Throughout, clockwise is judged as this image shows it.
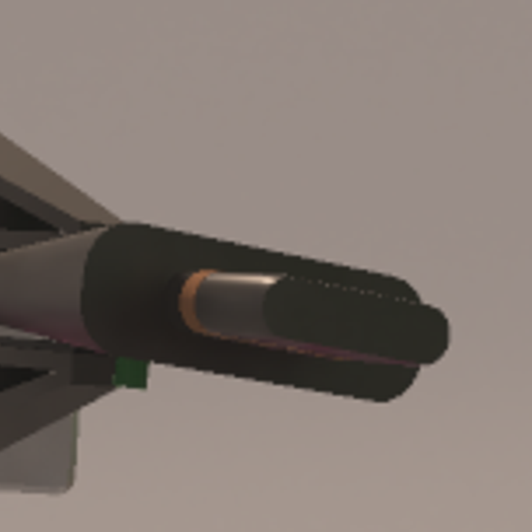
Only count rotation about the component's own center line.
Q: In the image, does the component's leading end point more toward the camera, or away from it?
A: toward
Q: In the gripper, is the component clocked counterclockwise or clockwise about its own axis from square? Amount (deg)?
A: 5° clockwise
